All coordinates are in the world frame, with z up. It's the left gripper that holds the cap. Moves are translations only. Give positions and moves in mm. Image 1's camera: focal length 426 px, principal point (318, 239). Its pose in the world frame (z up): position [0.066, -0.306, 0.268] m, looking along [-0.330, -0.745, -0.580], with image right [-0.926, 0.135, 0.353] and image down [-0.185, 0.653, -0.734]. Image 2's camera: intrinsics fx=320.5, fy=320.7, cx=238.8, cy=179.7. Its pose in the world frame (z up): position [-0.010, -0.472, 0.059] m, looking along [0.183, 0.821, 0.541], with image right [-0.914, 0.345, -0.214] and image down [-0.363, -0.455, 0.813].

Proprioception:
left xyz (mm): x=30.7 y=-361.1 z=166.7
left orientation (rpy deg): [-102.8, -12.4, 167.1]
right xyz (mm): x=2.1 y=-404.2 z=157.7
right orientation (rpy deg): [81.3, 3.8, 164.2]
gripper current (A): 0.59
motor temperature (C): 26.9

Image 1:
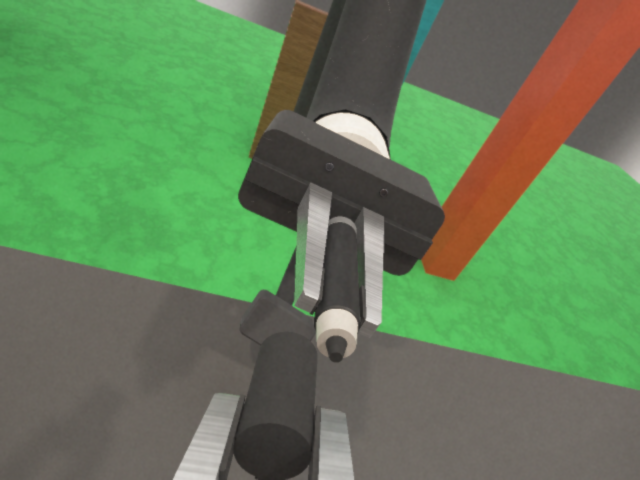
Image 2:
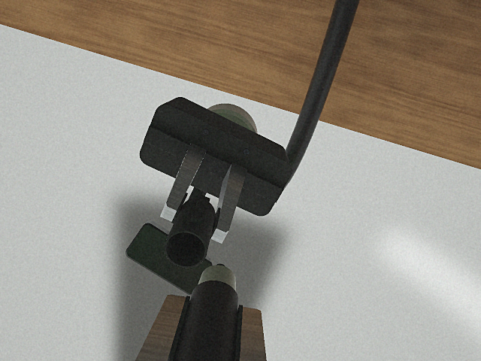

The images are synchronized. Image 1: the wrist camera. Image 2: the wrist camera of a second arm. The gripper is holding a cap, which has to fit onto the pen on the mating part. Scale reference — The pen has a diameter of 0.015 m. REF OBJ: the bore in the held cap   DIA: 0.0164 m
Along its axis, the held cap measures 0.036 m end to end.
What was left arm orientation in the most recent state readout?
[-102.8, -12.4, 167.1]

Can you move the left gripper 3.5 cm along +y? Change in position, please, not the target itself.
x=0.0 y=35.0 z=0.0
